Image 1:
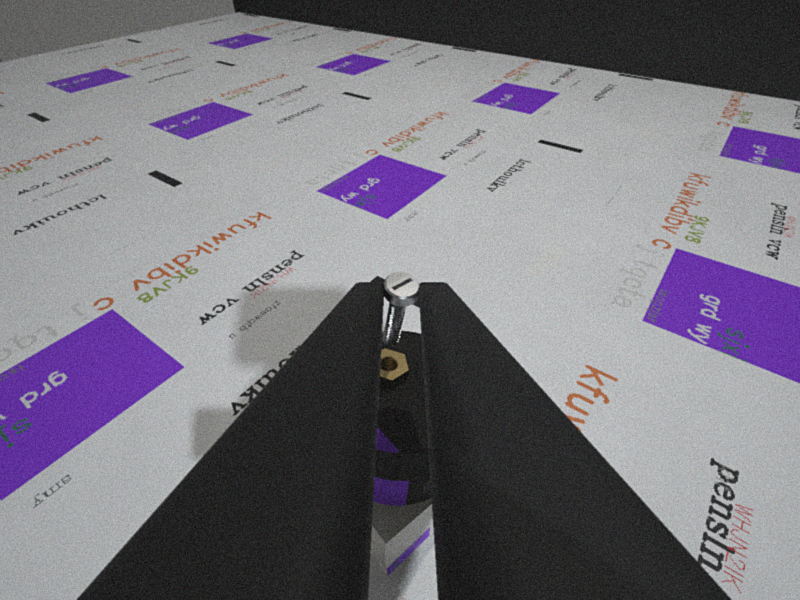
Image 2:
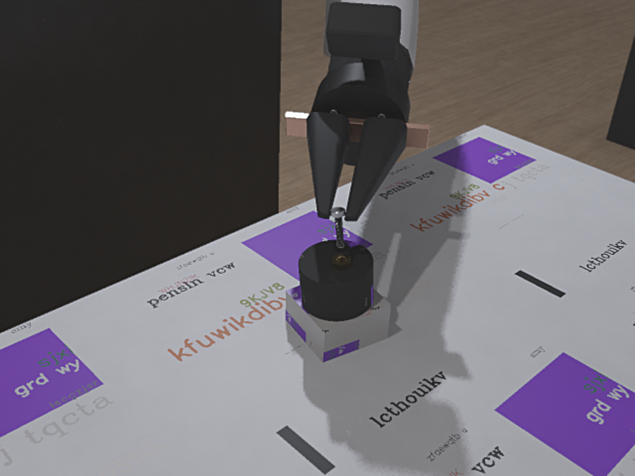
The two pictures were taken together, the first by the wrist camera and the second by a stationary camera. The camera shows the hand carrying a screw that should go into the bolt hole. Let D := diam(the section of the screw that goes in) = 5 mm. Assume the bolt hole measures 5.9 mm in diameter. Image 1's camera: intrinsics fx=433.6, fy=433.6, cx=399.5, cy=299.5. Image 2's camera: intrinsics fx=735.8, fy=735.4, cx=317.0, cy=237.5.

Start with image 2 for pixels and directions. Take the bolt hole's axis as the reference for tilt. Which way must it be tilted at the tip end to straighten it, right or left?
left
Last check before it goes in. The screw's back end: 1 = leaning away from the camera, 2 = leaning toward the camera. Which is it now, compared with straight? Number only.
1
